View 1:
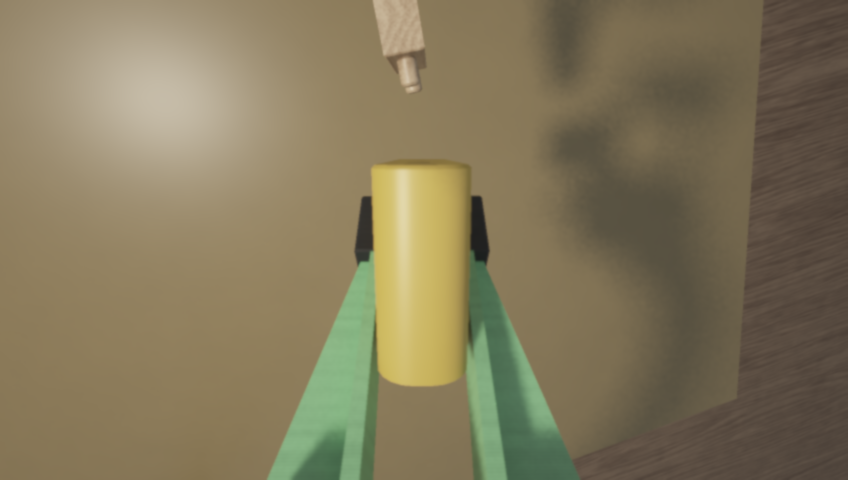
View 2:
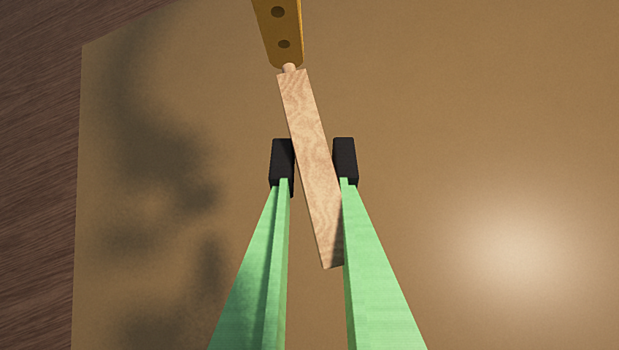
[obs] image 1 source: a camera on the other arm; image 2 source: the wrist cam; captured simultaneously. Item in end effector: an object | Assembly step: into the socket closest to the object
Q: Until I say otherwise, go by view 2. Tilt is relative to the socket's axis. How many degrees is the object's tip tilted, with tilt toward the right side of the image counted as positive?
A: -10°
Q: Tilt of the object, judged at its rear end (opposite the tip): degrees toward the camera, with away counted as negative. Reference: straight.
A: 4°
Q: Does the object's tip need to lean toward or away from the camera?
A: It needs to lean toward the camera.
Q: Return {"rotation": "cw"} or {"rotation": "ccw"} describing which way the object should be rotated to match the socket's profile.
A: {"rotation": "ccw"}
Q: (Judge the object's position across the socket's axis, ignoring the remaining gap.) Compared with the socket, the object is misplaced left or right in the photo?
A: Right
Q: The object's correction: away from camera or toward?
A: Toward the camera.
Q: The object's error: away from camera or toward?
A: Away from the camera.
